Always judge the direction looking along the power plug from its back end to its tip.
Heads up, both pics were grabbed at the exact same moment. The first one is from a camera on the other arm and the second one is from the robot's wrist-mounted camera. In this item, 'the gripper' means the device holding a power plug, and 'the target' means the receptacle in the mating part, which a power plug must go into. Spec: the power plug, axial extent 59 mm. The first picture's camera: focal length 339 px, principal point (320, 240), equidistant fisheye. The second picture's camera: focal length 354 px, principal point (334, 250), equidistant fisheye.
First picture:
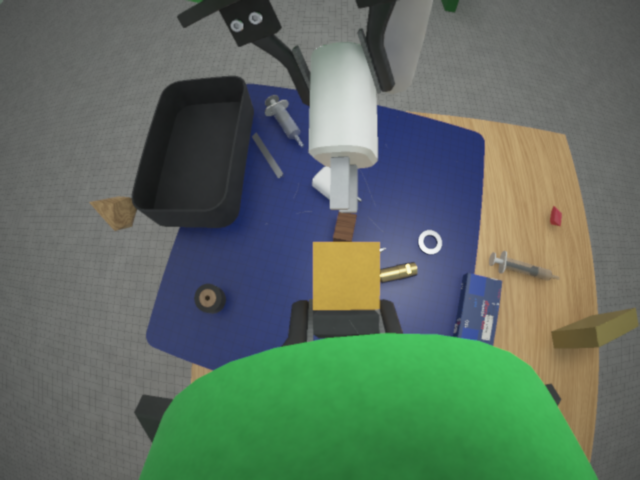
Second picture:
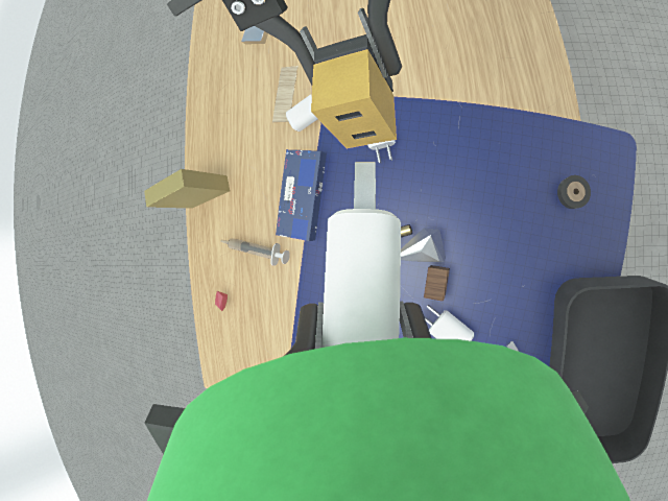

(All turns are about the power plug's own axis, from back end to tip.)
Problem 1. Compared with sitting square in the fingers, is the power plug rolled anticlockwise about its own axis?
yes
